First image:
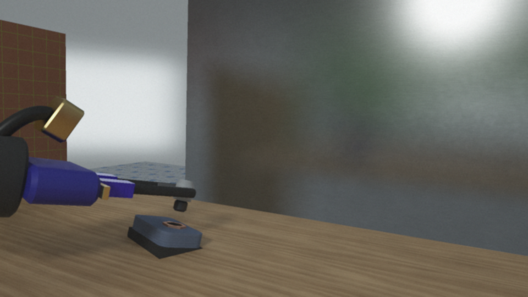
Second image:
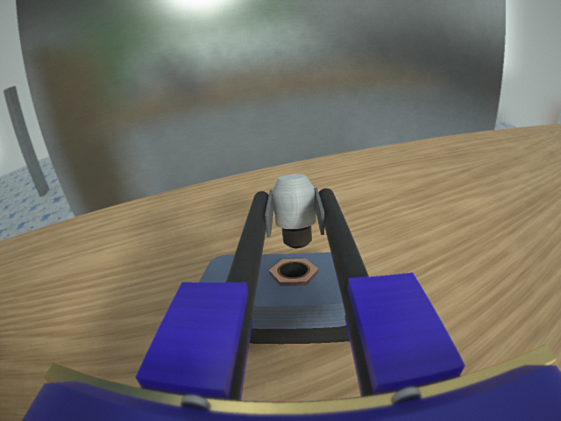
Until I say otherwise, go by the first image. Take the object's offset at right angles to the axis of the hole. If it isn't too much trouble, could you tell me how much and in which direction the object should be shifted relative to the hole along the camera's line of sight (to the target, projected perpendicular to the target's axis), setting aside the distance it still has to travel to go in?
2.5 mm away from the camera
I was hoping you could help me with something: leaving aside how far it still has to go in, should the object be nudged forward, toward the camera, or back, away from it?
back
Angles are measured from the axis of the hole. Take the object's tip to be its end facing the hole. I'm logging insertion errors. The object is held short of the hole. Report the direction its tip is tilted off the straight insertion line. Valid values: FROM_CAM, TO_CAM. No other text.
TO_CAM
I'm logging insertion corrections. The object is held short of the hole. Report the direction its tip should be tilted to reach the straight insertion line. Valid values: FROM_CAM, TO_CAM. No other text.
FROM_CAM
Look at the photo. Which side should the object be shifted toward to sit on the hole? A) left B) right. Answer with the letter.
A
